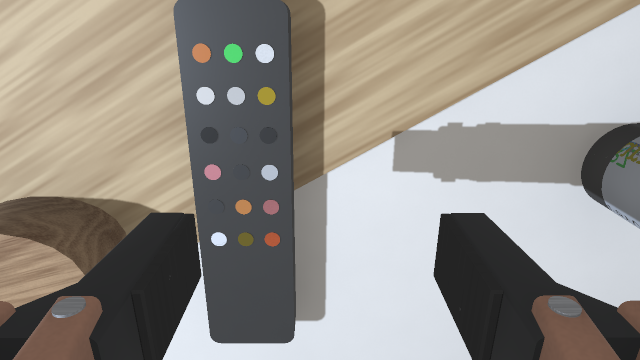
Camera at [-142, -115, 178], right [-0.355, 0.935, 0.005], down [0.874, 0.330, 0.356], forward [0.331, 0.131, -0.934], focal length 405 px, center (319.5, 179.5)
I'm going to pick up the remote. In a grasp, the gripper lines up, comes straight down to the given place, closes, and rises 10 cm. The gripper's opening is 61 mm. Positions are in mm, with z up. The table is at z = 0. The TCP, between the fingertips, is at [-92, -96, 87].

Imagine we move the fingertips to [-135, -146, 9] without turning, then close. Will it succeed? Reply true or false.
true
